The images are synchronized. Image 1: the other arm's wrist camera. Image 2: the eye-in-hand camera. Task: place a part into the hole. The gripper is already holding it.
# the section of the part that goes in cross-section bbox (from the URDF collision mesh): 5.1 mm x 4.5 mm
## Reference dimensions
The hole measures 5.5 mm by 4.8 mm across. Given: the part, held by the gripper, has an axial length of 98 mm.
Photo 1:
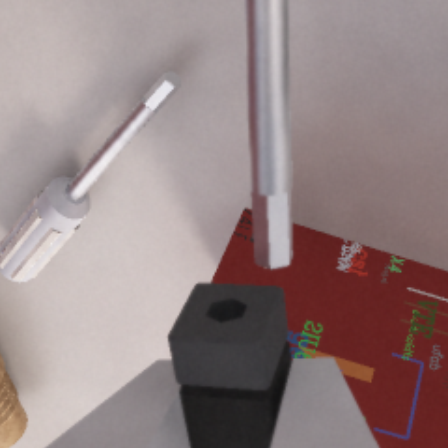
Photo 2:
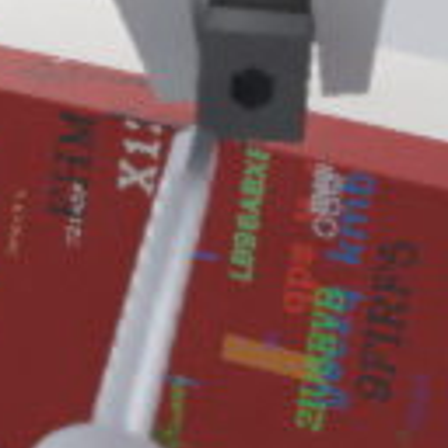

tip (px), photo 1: (273, 261)
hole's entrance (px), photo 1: (226, 310)
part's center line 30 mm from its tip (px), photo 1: (267, 25)
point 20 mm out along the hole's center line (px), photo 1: (206, 164)
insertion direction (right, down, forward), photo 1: [0.02, 0.89, 0.46]
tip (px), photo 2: (197, 144)
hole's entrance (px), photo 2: (252, 88)
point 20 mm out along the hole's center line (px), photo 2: (237, 168)
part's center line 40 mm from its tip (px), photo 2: (136, 369)
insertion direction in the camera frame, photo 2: [0.00, -0.54, 0.84]
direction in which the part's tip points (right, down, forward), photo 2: [0.04, -0.61, 0.79]
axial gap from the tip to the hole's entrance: 4 mm
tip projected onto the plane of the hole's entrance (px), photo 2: (201, 128)
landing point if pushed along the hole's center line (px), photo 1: (276, 289)
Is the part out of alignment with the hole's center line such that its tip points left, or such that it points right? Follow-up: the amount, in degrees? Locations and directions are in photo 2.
right, 1°
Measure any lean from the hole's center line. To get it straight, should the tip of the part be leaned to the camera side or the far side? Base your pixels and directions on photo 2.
Lean it 6° to the far side.
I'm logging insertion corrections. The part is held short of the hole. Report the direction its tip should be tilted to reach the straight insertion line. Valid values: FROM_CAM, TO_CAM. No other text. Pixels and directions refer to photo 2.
FROM_CAM
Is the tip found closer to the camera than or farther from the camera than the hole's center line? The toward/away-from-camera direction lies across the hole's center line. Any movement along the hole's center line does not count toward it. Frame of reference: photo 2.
farther
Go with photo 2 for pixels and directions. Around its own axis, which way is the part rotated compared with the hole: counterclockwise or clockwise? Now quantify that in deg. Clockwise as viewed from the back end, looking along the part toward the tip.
counterclockwise, 3°
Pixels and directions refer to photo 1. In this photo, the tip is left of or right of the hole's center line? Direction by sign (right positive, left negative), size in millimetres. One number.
7
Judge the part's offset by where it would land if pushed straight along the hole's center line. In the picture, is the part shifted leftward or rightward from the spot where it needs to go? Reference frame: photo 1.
It's shifted rightward.
